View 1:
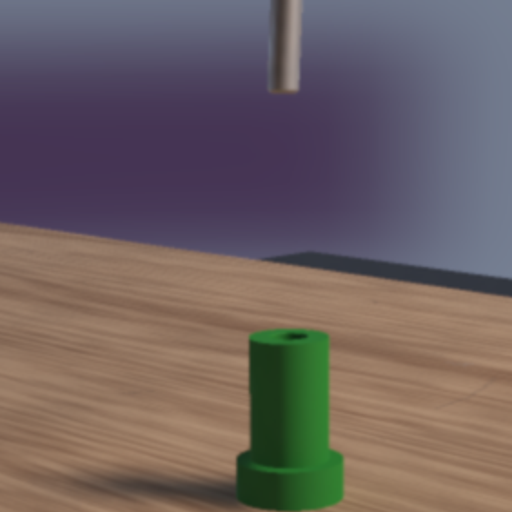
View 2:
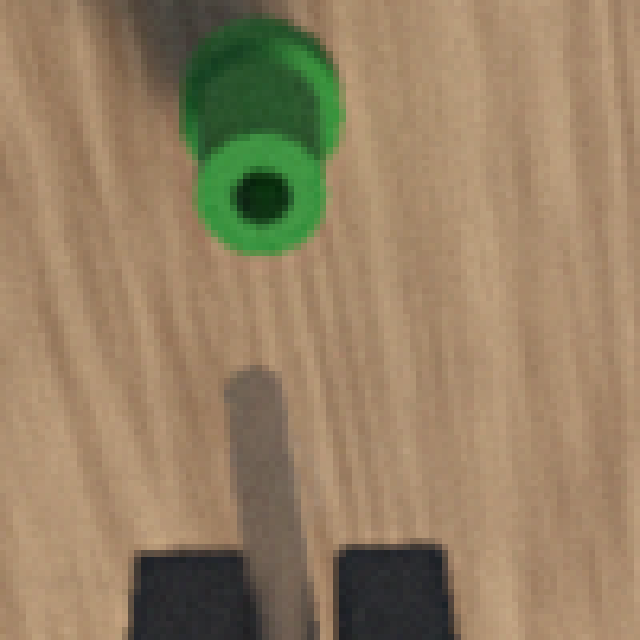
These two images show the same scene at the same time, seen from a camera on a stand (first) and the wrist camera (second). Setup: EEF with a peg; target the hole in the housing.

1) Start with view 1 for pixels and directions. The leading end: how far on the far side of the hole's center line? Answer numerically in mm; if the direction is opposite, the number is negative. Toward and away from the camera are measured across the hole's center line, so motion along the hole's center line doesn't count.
-0.3
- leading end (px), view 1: [282, 93]
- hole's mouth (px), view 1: [288, 336]
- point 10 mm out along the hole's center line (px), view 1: [288, 262]
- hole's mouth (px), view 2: [261, 196]
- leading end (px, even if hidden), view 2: [253, 388]
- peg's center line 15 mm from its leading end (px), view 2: [268, 505]
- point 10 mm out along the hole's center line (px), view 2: [262, 249]
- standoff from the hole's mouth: 32.0 mm
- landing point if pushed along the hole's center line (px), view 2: [253, 196]
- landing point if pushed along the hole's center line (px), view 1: [284, 336]
